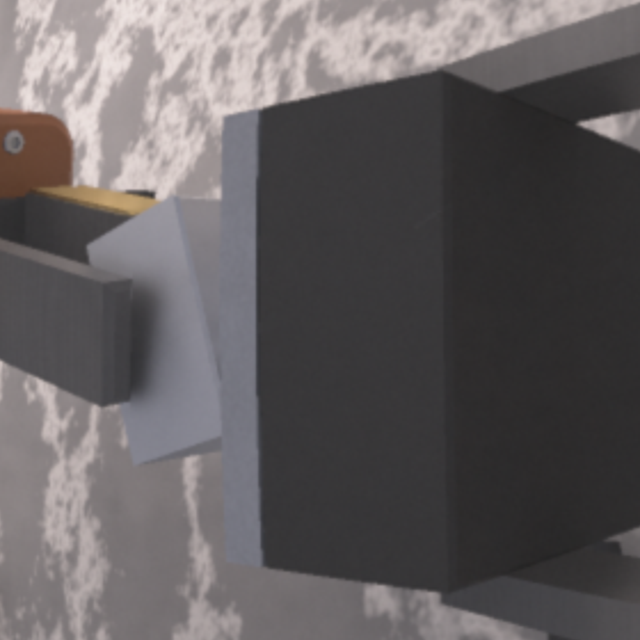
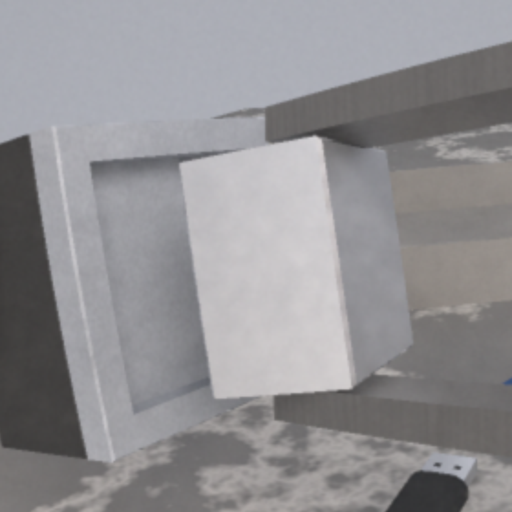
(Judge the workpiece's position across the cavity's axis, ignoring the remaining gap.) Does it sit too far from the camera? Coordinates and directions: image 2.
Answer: No.
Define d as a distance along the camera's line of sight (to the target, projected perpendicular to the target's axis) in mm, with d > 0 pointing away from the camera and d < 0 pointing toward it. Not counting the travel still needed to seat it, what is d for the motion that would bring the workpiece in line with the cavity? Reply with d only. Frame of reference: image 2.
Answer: 4.7
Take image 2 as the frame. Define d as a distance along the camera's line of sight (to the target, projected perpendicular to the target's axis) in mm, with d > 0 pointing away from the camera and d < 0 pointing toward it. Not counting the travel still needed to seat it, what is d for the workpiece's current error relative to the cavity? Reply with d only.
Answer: -4.7
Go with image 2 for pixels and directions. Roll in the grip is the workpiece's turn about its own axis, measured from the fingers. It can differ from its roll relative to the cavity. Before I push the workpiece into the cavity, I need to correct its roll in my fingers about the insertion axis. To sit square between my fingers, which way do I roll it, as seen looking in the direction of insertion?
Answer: Clockwise
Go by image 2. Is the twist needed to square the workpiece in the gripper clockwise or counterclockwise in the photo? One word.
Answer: clockwise
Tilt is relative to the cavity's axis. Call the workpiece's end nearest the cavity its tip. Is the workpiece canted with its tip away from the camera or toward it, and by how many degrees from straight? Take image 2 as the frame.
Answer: Tip toward the camera, 15.1°
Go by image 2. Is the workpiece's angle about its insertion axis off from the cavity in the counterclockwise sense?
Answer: No.
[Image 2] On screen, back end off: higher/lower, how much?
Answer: Higher, 1.9°
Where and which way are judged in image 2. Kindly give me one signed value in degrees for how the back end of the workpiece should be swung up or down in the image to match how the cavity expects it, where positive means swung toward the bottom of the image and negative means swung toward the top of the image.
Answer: +1.9°
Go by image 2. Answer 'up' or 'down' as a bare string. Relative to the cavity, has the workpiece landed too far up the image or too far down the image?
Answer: down
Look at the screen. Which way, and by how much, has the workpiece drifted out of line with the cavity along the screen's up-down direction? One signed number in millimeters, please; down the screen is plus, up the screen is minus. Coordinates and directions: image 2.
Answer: +1.2 mm
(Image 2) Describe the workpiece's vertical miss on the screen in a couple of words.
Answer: Too far down
